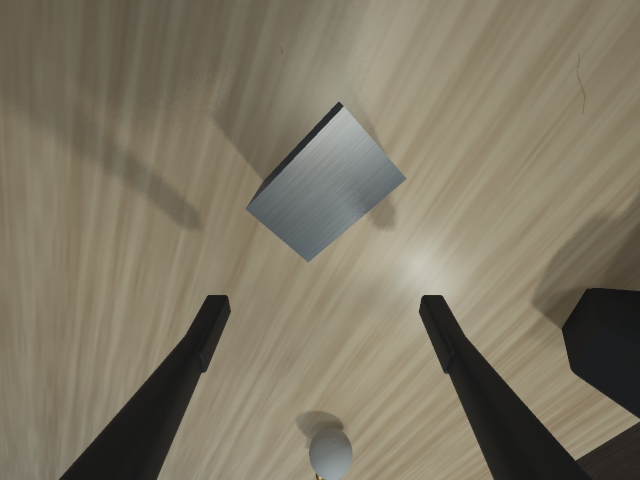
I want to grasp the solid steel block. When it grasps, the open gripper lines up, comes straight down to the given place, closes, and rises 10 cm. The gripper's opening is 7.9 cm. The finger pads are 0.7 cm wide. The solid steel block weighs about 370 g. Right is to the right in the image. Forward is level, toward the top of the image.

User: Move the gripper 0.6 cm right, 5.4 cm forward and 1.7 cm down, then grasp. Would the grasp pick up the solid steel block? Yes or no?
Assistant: Yes

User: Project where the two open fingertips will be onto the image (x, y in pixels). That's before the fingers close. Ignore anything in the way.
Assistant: (239, 164) and (446, 163)

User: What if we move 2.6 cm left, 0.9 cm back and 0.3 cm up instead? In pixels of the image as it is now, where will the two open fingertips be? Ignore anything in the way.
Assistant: (170, 324) and (355, 325)

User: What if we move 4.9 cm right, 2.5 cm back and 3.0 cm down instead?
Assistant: (342, 303) and (487, 304)

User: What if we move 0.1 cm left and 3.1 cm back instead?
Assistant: (237, 355) and (407, 355)

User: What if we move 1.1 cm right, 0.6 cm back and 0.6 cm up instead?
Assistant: (254, 326) and (448, 327)

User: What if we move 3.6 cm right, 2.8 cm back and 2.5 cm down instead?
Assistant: (318, 315) and (466, 315)
